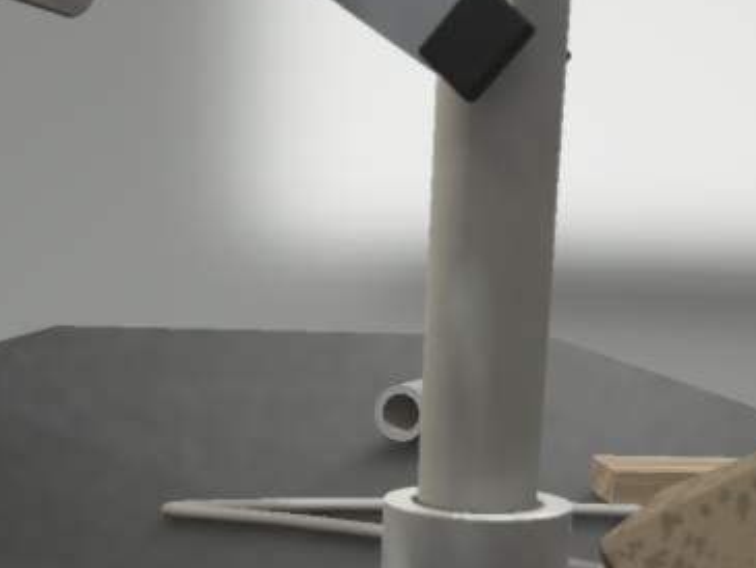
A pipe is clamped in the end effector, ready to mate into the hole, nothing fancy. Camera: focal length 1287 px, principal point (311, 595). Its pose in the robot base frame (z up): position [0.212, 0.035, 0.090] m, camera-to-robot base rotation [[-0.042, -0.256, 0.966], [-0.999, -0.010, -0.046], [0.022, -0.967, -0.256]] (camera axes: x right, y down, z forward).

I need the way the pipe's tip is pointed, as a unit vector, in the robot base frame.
[0.00, 0.00, -1.00]

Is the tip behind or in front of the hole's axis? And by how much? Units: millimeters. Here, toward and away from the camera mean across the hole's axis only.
Hard to tell from this view: probably between 4 mm in front and 8 mm behind. I'd look again from closer, or from another side.

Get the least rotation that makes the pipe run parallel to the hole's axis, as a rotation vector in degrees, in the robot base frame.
[0, 0, 0]

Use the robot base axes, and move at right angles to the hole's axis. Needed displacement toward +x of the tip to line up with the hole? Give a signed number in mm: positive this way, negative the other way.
0

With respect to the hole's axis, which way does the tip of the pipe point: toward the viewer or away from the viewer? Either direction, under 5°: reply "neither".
neither

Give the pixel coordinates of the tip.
(476, 500)

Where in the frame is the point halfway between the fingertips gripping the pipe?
(521, 77)

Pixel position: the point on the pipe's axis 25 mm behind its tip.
(482, 393)

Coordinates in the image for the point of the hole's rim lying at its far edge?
(478, 489)

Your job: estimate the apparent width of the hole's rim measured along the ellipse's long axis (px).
135 px

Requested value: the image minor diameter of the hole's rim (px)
24 px

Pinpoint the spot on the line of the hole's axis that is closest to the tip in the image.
(477, 500)

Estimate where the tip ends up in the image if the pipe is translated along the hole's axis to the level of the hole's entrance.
(476, 501)
